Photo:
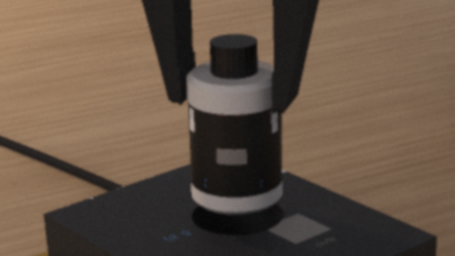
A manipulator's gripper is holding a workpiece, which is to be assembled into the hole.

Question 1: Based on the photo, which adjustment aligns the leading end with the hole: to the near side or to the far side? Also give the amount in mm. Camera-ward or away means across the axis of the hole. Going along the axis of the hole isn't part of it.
0 mm
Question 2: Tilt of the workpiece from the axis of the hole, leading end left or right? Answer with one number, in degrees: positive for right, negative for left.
-0.2
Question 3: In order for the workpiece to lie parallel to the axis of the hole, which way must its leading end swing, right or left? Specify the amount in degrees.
0.2 degrees right
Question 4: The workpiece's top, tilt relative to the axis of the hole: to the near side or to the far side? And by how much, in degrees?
0.1 degrees to the near side
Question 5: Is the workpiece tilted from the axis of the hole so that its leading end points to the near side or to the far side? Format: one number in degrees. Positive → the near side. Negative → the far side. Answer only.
-0.1
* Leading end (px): x=237, y=196
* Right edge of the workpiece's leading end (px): x=277, y=195
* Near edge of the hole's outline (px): x=238, y=235
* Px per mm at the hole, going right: 2.5
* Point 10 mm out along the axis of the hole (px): x=236, y=192
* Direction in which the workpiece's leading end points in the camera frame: [0.02, 0.87, 0.49]
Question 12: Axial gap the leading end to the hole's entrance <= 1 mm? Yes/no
No
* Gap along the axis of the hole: 8 mm
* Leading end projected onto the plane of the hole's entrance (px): x=237, y=214
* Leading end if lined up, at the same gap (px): x=237, y=196
